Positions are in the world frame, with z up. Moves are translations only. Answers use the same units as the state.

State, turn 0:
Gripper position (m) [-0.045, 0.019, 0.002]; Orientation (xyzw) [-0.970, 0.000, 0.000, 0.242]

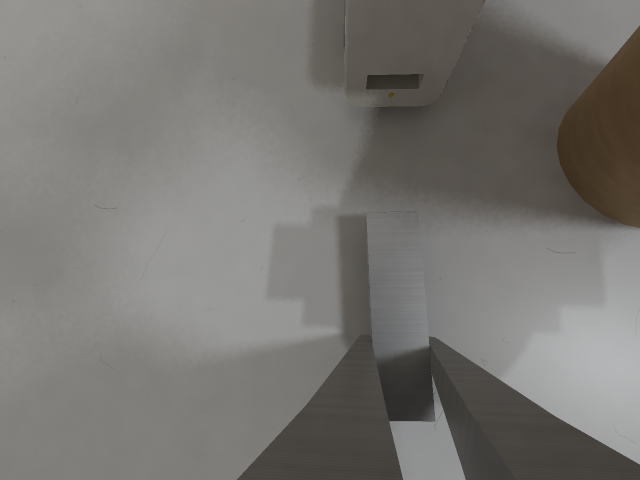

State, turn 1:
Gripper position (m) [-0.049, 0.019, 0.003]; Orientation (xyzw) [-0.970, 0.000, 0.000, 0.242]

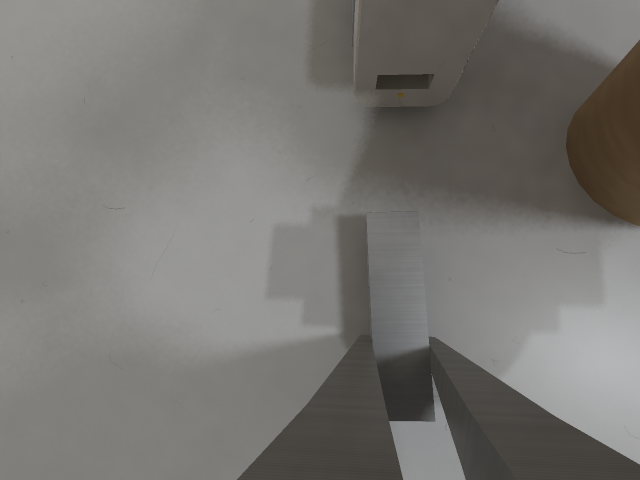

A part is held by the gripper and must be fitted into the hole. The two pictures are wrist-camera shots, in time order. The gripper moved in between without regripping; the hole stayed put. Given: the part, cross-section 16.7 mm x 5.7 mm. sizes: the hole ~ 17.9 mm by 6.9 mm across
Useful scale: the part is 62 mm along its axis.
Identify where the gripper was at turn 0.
[-0.045, 0.019, 0.002]

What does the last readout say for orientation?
[-0.970, 0.000, 0.000, 0.242]

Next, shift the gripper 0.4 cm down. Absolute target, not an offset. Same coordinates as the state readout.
[-0.049, 0.019, -0.001]
